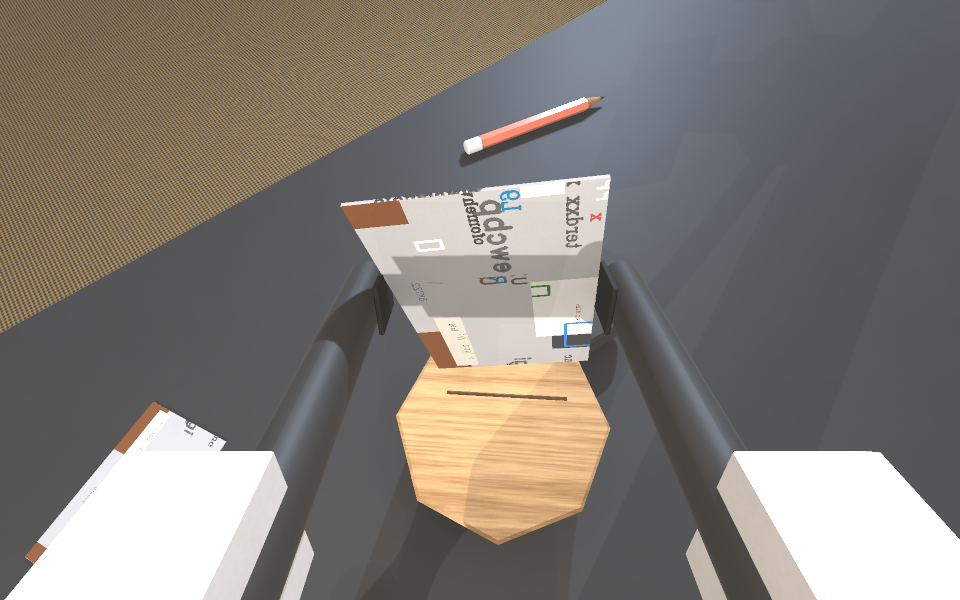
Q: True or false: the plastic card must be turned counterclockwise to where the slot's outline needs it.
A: False
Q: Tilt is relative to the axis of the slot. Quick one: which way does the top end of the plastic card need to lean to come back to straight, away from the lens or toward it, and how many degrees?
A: Toward the lens, 2°
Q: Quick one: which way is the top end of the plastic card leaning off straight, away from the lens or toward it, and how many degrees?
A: Away from the lens, 2°
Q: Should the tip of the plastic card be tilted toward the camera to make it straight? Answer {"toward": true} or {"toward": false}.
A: {"toward": false}
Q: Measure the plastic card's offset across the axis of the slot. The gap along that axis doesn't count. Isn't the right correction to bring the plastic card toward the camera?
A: No
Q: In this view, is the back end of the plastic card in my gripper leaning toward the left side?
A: Yes
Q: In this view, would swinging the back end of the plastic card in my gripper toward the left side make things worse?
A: Yes
